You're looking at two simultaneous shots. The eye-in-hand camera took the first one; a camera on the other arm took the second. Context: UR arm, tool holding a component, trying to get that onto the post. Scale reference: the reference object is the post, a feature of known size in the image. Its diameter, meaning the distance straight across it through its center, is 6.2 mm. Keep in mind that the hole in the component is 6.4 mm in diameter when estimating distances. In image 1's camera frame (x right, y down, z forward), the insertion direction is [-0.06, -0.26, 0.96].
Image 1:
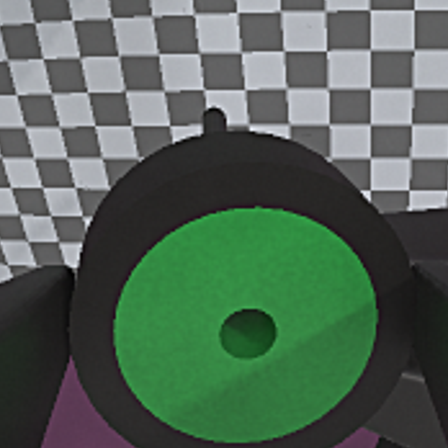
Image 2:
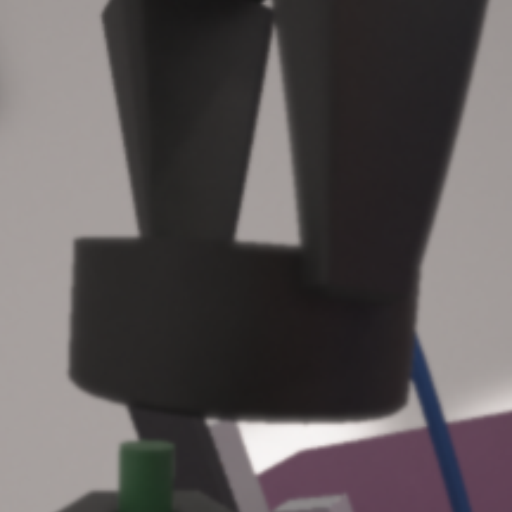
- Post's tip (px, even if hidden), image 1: [234, 330]
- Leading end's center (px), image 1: [231, 277]
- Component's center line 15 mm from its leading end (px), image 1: [247, 330]
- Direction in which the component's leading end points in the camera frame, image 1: [-0.13, -0.25, 0.96]
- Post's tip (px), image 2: [146, 445]
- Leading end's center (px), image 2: [238, 388]
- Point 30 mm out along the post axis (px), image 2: [152, 175]
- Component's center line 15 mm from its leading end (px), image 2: [247, 259]
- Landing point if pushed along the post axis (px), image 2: [236, 440]
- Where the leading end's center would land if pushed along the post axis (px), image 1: [229, 259]

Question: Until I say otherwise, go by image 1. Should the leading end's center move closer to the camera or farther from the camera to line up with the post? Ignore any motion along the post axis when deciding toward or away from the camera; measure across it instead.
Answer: Farther

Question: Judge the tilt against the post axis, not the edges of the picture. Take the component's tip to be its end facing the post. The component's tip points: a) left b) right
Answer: a

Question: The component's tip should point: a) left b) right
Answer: b

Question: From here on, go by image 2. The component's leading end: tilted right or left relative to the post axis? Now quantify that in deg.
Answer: Left, 2°

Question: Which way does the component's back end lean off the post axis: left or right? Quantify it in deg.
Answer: Right, 2°
